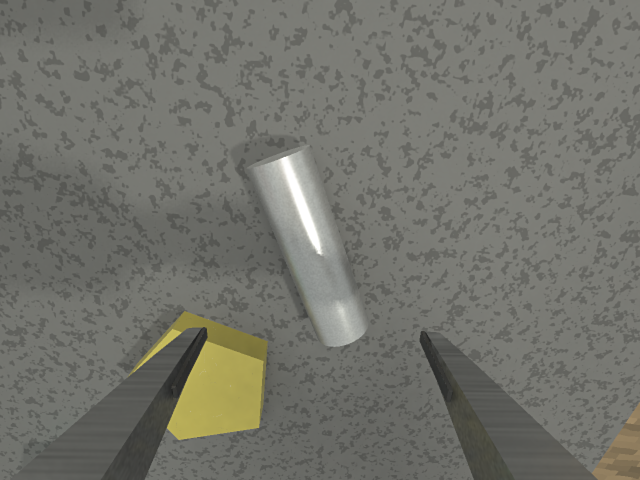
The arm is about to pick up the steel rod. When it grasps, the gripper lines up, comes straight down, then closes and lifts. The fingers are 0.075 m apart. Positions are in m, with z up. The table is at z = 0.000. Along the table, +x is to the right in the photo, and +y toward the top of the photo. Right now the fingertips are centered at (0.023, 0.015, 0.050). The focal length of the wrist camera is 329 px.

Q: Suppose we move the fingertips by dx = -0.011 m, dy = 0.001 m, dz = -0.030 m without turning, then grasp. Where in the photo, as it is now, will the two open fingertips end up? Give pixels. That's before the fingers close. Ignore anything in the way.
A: (203, 286) and (375, 290)

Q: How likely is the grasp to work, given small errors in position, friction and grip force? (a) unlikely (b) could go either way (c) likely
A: b
